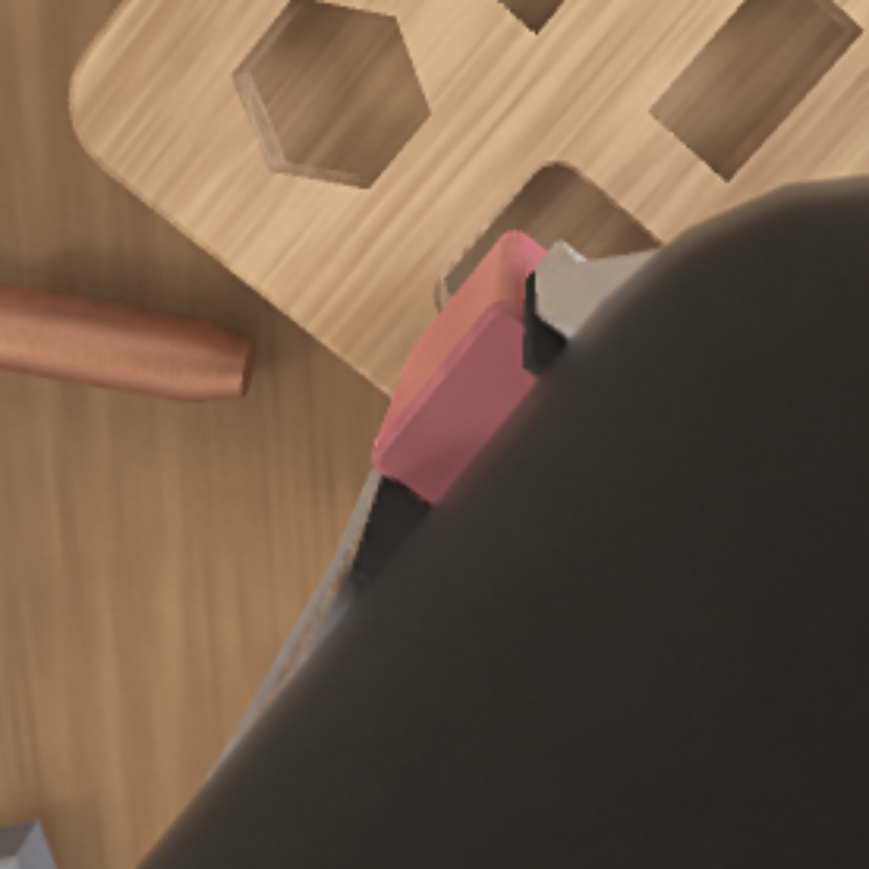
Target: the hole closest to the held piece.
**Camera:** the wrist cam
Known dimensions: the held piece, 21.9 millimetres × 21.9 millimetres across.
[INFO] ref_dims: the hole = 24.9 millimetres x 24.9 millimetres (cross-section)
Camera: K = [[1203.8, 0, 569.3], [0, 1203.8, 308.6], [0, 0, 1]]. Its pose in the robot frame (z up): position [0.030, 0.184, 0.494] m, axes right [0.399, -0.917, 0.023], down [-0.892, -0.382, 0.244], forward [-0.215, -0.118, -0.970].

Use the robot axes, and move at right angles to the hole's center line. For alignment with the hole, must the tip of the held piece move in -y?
yes
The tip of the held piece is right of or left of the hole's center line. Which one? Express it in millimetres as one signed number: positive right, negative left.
-4.5
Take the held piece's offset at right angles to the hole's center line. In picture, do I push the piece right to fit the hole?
Yes
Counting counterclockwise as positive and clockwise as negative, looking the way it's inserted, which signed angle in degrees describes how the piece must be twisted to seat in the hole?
-2°
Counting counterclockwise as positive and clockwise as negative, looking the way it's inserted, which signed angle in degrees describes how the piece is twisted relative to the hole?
2°
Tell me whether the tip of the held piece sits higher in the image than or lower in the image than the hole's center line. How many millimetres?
5.1 mm lower
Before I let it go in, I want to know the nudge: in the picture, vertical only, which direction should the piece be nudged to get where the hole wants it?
Up
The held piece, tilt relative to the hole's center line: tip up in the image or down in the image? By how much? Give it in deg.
2 degrees up
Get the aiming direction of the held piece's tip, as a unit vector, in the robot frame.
[0.03, 0.00, -1.00]
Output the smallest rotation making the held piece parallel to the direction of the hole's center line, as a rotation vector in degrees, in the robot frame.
[0, 2, 0]
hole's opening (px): (562, 289)
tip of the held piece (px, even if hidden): (527, 343)
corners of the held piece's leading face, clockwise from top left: (513, 232), (640, 330), (540, 448), (414, 355)
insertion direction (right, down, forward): [-0.02, -0.24, 0.97]
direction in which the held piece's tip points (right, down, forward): [-0.01, -0.27, 0.96]
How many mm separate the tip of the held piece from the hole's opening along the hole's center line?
Hard to tell from nearly end-on: roughly 0 to 11 mm. A look from the side would settle it.
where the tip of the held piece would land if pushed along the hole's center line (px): (527, 327)
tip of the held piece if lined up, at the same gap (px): (563, 303)
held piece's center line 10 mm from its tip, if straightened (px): (526, 366)
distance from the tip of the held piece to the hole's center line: 6.8 mm
